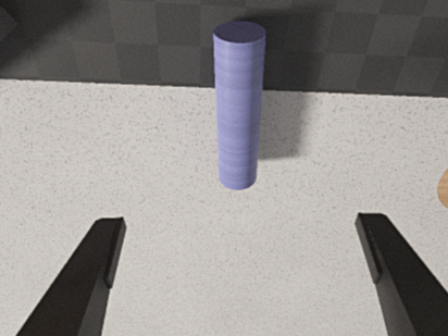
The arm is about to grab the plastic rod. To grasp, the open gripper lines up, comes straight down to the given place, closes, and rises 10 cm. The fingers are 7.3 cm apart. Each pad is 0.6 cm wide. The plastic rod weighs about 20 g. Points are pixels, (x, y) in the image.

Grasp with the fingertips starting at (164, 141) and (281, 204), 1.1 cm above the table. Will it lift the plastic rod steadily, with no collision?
No
